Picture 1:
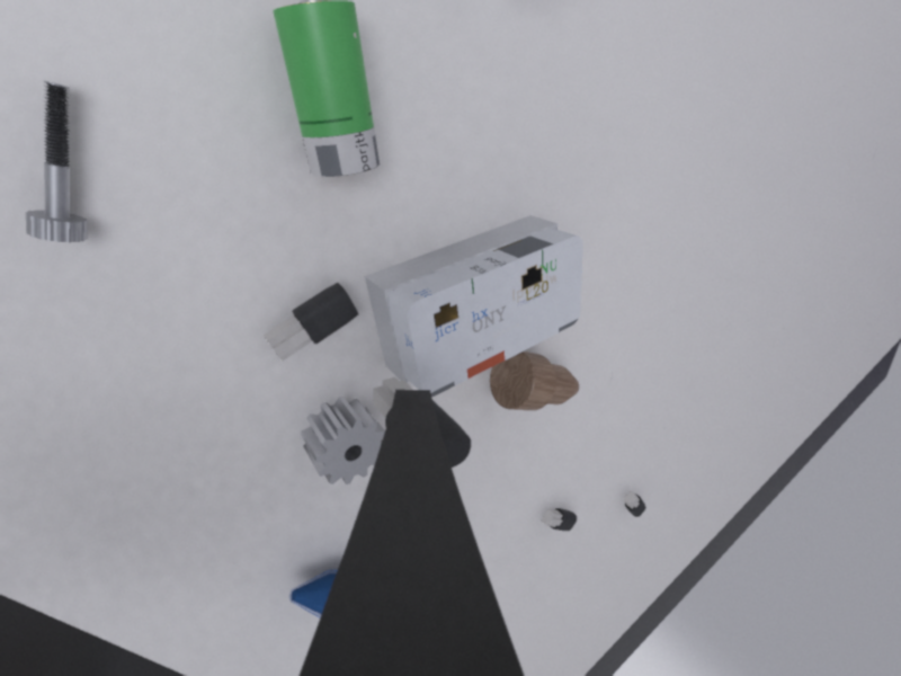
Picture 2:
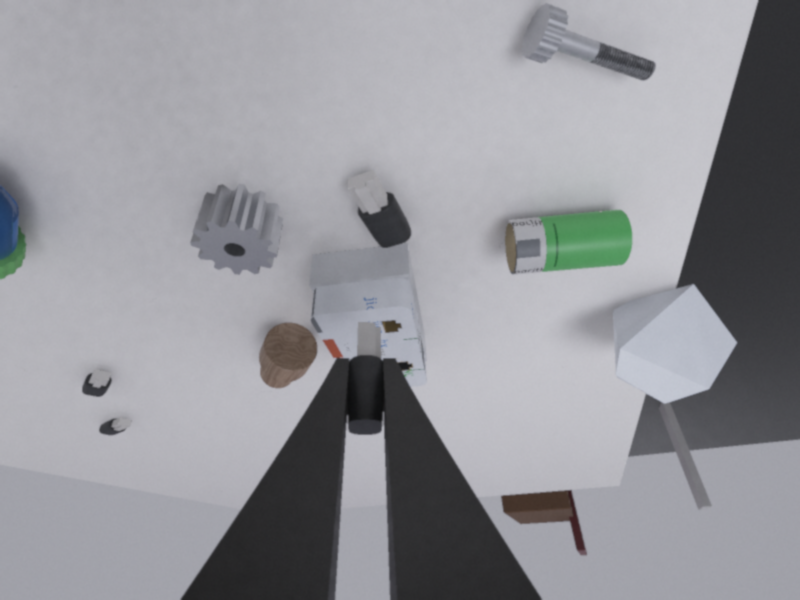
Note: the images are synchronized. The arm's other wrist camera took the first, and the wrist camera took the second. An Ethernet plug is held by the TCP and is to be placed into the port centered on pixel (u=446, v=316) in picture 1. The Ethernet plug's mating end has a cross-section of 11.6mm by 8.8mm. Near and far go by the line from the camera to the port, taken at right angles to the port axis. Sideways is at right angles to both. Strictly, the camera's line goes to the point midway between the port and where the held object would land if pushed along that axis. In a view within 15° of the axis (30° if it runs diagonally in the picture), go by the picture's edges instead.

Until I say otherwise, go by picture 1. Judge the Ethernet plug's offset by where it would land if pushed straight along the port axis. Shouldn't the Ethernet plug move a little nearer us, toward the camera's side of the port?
No

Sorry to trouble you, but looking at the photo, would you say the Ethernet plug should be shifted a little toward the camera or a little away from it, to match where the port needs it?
away

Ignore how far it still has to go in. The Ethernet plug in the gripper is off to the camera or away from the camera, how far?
To the camera, 19 mm.

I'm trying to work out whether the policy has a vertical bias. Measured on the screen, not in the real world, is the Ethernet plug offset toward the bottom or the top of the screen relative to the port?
Bottom

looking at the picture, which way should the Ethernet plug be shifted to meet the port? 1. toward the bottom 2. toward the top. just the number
2

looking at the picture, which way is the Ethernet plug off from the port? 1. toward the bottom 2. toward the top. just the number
1

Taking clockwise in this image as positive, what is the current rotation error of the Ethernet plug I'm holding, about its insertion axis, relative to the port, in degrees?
+12°

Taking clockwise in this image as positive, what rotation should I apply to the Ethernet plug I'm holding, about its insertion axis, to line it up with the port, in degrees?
-12°
